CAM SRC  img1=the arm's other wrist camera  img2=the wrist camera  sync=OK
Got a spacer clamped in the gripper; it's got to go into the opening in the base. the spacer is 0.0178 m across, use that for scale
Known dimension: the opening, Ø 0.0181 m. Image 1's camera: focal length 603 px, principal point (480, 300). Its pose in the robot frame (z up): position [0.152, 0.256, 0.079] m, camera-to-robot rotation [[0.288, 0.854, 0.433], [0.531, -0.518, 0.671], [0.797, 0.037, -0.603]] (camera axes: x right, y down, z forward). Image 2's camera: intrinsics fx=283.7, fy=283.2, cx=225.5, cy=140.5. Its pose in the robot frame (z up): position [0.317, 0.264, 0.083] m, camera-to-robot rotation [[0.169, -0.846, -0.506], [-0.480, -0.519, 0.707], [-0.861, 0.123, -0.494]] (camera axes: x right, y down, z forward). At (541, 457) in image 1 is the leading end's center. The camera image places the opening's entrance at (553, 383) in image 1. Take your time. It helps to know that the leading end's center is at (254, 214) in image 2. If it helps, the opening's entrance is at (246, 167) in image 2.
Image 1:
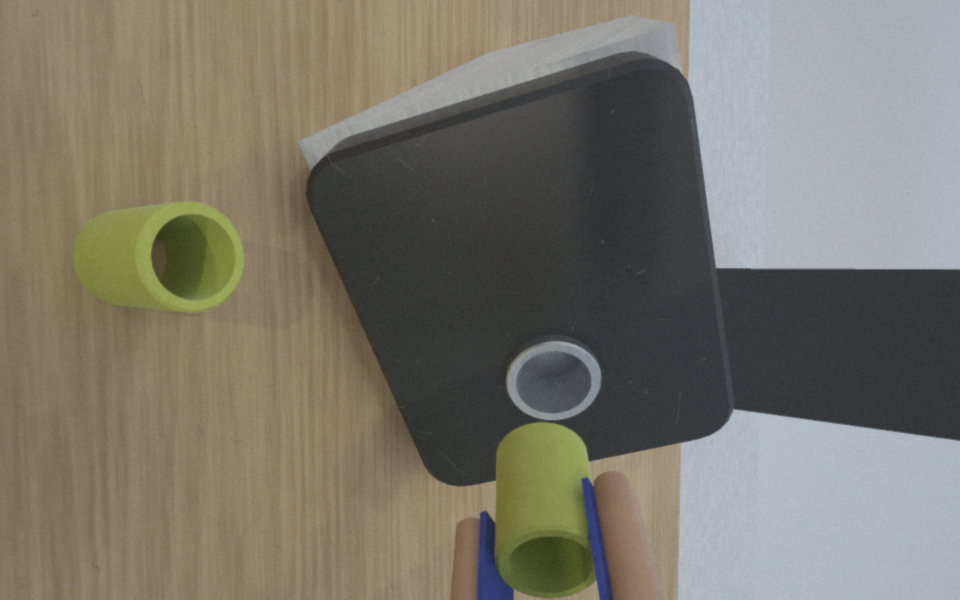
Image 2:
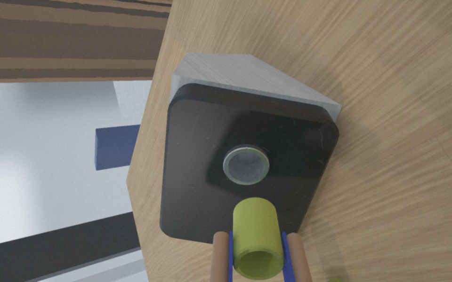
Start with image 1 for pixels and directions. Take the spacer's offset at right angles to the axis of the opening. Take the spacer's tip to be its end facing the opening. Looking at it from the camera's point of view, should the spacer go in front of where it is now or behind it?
behind

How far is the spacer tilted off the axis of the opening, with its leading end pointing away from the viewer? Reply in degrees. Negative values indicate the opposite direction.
-2

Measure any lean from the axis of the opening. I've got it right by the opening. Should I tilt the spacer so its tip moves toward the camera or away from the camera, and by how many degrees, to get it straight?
Tip away from the camera, 2°

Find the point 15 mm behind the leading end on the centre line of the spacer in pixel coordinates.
(546, 518)

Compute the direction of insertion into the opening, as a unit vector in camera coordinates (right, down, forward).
[0.03, -0.46, 0.89]

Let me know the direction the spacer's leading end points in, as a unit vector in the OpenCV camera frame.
[0.03, -0.48, 0.87]

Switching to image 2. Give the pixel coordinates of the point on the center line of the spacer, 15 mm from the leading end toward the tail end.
(257, 242)

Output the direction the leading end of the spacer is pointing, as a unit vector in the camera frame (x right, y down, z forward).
[0.03, -0.48, 0.87]

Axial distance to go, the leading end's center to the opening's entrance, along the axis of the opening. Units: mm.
27.9 mm

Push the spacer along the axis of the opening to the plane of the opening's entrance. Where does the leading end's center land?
(252, 173)

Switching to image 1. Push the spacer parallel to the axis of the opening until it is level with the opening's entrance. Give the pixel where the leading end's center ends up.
(534, 376)
